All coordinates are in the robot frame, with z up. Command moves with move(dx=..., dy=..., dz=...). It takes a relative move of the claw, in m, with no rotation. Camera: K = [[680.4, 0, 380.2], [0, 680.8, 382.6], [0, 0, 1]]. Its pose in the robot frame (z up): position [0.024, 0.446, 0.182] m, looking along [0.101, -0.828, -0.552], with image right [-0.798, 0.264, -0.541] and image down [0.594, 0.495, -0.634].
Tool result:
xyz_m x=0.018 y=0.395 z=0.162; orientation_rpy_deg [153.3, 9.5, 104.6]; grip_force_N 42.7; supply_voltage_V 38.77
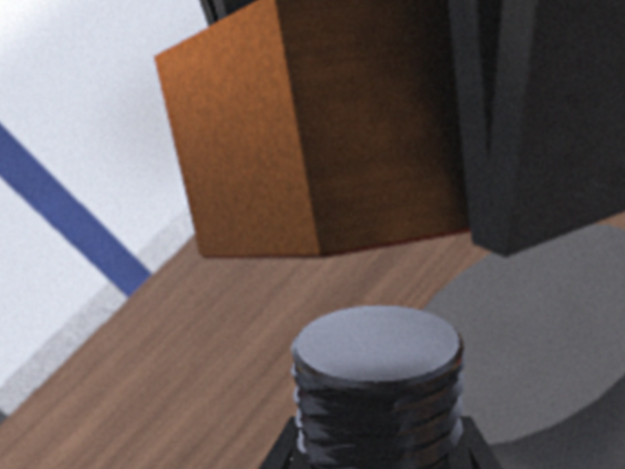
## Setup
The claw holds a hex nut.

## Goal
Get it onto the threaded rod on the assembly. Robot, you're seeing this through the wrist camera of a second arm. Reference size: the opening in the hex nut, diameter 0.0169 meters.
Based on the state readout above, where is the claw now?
x=0.018 y=0.395 z=0.162
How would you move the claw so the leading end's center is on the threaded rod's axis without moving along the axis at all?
move(dx=0.001, dy=-0.004, dz=0.000)
